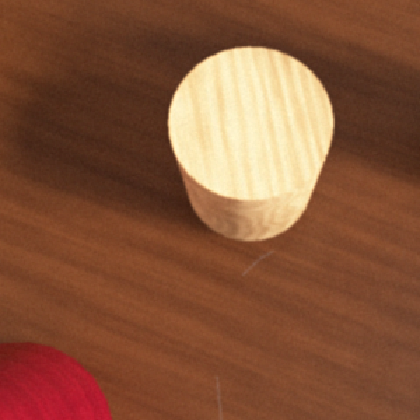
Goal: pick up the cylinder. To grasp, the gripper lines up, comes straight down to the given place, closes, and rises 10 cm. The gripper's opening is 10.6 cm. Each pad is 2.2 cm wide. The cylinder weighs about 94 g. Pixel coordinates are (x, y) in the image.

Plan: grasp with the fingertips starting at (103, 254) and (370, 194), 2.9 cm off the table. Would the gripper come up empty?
Yes
